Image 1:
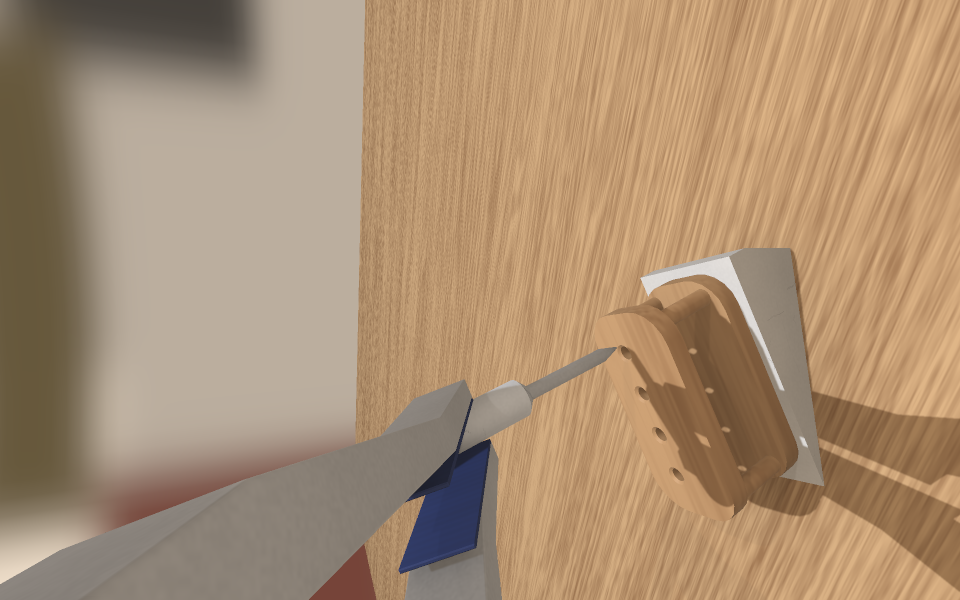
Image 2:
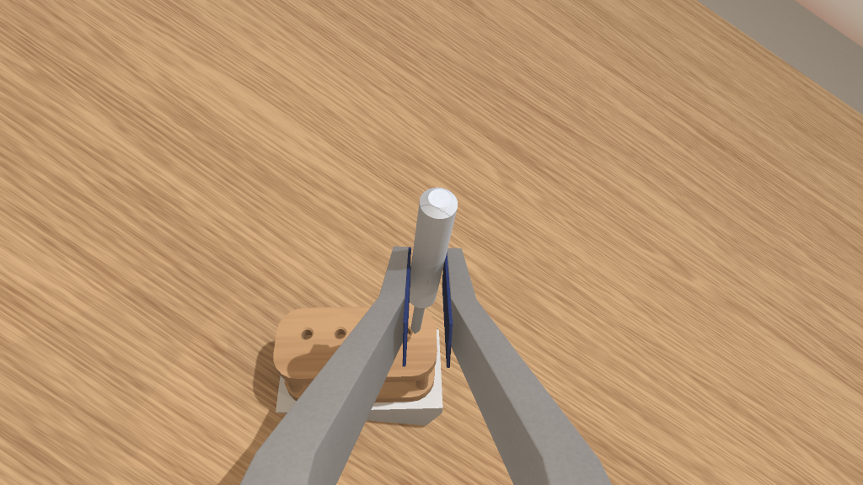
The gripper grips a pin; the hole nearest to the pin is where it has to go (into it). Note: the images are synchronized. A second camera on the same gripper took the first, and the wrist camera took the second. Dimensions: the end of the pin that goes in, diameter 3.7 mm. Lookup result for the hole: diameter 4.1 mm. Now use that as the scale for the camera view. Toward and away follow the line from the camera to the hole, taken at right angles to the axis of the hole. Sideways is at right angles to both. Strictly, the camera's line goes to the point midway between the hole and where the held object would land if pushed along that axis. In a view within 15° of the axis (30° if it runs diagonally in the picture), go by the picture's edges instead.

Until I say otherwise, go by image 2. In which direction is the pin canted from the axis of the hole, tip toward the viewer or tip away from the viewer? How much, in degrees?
4 degrees away

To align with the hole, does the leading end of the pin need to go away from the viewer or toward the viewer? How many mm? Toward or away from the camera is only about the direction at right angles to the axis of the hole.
2.3 mm away

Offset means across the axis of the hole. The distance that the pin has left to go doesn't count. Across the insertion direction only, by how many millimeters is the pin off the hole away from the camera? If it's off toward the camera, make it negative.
-2.3 mm

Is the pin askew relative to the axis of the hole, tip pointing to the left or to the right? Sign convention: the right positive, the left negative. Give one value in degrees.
-3

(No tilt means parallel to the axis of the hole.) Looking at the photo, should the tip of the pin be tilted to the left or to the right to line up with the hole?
To the right.

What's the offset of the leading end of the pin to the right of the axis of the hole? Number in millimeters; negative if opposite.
3.5

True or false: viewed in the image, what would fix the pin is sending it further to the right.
False
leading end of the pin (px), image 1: [616, 347]
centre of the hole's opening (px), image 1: [624, 353]
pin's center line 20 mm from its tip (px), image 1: [561, 376]
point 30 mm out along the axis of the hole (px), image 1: [541, 403]
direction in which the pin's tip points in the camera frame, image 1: [0.83, -0.32, 0.46]
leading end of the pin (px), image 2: [414, 333]
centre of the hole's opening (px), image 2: [405, 331]
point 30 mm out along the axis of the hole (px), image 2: [405, 293]
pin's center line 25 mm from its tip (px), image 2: [419, 306]
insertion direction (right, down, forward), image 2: [-0.04, 0.58, 0.81]
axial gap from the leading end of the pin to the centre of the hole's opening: 3.4 mm
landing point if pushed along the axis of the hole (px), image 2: [414, 337]
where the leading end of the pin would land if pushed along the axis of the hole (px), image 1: [624, 342]

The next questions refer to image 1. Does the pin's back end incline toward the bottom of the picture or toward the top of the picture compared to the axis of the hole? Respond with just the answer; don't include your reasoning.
up

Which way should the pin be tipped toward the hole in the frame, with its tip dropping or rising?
rising
